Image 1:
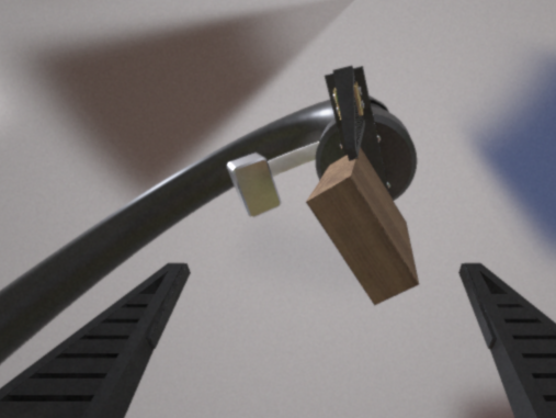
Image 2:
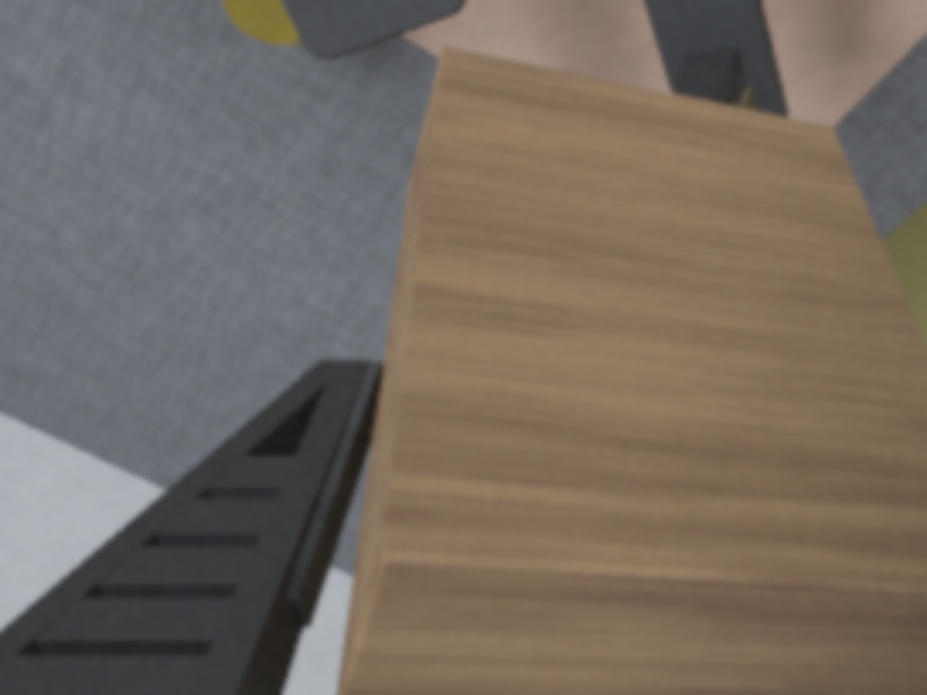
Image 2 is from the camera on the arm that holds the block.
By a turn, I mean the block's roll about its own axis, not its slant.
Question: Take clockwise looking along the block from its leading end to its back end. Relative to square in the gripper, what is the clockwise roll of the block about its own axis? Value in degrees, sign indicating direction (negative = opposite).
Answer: -20
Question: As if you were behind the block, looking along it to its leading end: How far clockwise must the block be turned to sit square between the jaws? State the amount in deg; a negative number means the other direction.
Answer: -20
